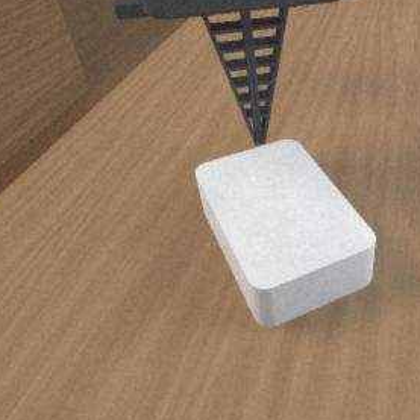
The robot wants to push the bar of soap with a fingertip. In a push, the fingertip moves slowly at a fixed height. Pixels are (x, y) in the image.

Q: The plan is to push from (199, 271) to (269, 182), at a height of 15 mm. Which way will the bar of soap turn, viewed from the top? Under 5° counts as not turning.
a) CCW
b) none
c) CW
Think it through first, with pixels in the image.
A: In the image, it goes mostly up.
The center of mass is at (279, 221). Projected to the push's height, it's at (279, 215).
The push's line passes left of the center of mass.
Pushing up, left of the center of mass, turns it clockwise.
Answer: c
